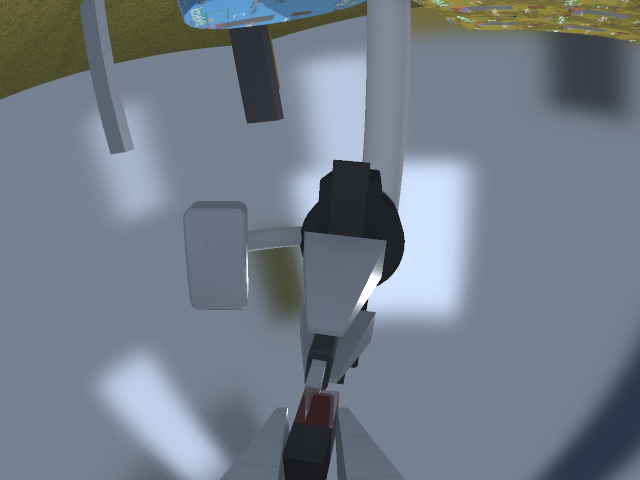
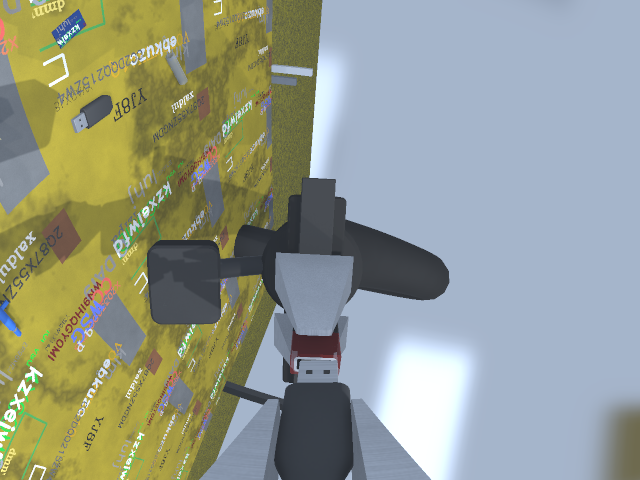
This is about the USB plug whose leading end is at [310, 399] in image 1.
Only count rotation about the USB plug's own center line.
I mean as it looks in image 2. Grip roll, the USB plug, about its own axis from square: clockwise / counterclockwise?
Counterclockwise

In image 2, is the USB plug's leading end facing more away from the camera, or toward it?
Away
